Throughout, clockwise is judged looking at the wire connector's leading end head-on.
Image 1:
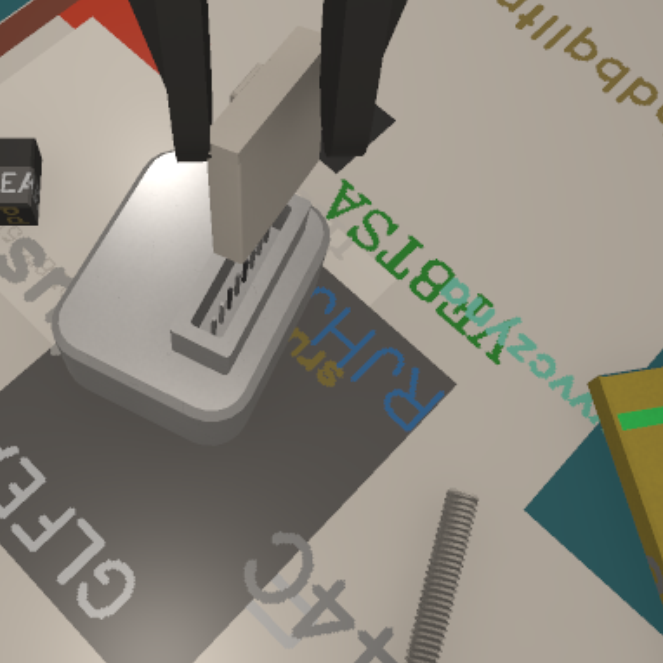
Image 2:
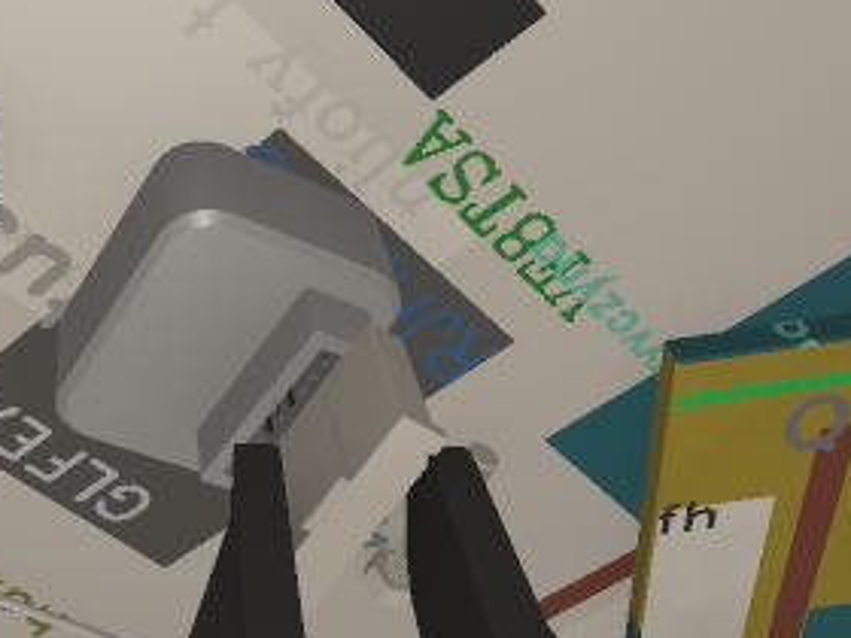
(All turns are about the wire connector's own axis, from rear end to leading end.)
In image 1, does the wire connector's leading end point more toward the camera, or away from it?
away
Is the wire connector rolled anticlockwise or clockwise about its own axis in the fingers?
anticlockwise
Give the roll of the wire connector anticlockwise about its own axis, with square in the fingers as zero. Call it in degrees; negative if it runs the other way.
31
